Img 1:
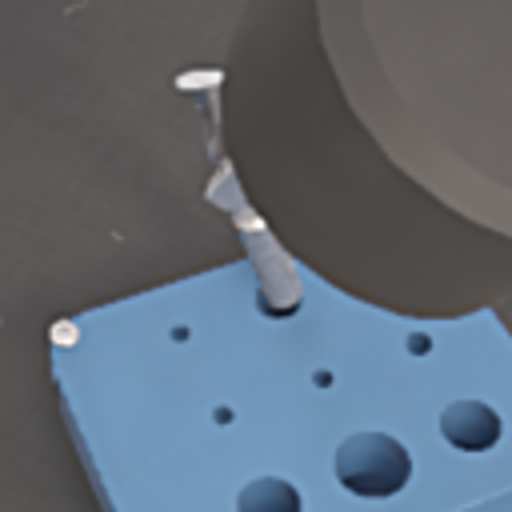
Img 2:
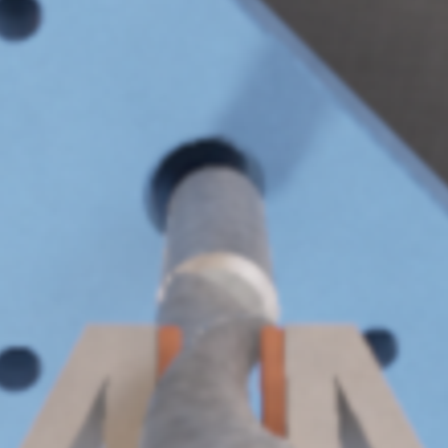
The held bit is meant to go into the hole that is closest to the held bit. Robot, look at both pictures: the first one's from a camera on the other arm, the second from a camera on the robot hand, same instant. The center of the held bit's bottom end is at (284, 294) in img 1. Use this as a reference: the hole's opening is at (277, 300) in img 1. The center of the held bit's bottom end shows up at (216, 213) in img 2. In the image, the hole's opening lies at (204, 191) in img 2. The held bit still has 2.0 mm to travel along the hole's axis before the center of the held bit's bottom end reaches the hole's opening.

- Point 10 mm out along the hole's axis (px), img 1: (278, 274)
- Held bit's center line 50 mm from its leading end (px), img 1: (234, 168)
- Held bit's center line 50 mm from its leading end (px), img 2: (217, 381)
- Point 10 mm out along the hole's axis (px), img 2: (221, 234)
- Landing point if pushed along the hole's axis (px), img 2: (213, 205)
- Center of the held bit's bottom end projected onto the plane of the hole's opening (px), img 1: (284, 299)

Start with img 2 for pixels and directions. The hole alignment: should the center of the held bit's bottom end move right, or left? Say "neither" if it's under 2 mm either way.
neither

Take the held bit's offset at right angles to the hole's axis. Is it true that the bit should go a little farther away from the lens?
No

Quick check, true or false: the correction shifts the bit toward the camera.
True

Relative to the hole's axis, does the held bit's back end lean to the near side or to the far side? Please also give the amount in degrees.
Near side, 14°

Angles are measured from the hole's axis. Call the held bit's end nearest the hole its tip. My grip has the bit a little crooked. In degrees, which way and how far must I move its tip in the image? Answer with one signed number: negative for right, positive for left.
5°

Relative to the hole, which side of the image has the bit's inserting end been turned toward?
Right
